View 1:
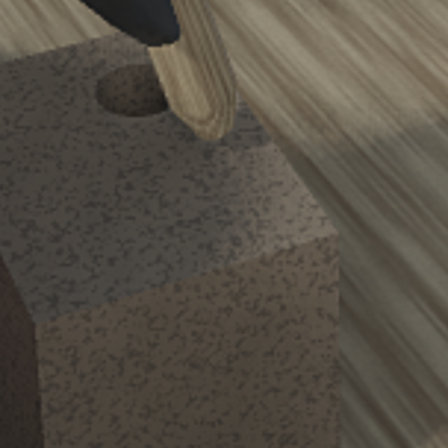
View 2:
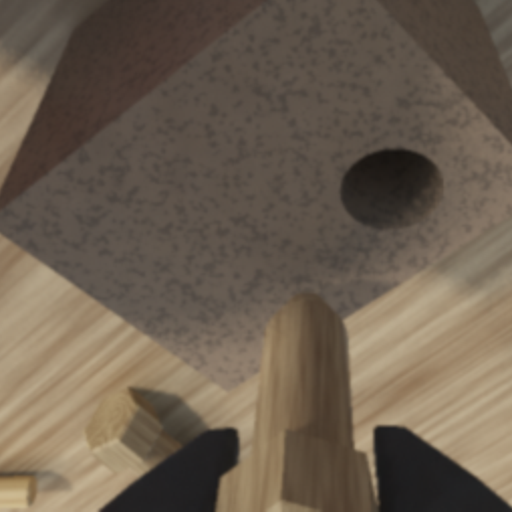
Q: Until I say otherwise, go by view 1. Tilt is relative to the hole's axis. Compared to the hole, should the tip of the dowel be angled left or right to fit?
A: Left.

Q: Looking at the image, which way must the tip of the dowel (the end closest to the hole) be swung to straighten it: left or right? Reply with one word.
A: left

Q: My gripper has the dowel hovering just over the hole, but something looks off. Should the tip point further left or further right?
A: Further left.

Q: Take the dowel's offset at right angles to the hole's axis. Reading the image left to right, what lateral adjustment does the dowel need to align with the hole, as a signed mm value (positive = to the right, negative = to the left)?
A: -10 mm

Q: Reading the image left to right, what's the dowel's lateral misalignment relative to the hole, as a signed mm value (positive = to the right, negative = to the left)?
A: +10 mm

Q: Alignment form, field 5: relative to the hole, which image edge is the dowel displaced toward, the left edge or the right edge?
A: Right edge

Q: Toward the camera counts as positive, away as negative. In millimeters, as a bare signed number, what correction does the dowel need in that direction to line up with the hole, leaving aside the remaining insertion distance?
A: -13

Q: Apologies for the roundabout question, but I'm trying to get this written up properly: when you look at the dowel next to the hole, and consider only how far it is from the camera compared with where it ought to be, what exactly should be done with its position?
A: Move it farther from the camera

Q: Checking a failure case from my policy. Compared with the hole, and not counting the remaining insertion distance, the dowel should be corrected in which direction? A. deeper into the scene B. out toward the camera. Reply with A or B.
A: A

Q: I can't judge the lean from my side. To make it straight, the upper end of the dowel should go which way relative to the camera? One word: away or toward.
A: toward
